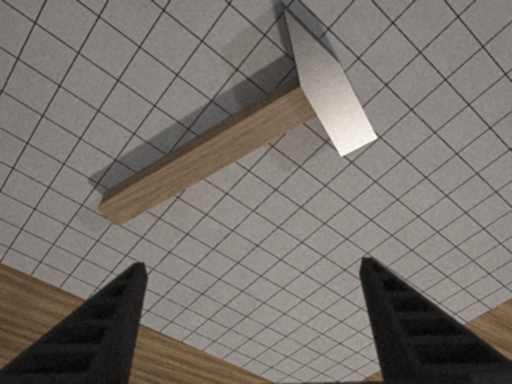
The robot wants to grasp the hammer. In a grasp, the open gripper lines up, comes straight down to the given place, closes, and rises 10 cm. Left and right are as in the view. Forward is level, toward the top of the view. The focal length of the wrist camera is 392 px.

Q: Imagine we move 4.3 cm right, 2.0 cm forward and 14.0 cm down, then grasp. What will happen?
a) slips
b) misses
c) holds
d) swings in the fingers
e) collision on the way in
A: c

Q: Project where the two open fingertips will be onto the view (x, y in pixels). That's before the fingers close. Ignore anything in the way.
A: [264, 66] and [382, 63]

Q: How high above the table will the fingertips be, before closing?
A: 0.7 cm

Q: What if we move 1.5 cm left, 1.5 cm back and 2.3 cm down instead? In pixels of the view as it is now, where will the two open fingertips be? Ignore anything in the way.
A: [126, 251] and [302, 248]

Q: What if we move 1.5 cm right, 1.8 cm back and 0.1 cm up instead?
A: [198, 306] and [396, 302]

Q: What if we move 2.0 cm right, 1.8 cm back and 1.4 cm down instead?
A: [214, 276] and [396, 271]

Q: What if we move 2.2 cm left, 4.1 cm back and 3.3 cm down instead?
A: [127, 280] and [280, 277]
